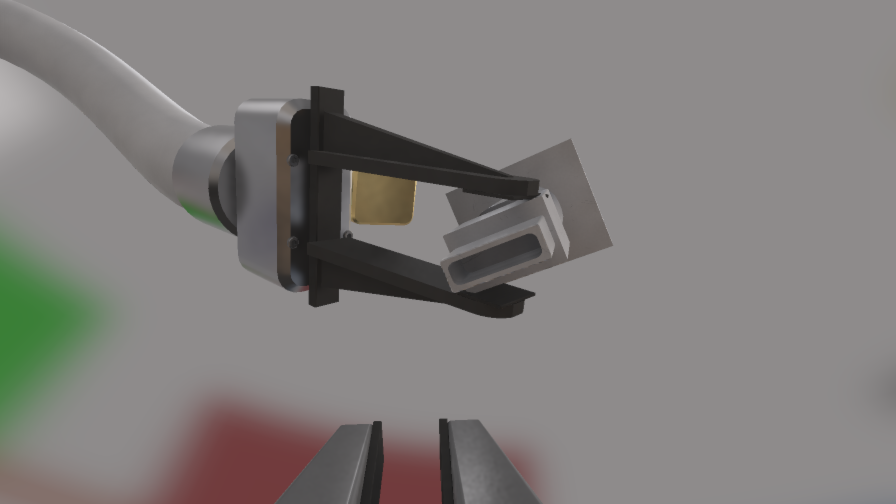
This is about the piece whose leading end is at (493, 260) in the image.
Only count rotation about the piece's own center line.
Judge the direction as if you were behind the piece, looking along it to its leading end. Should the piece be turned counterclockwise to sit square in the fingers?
yes
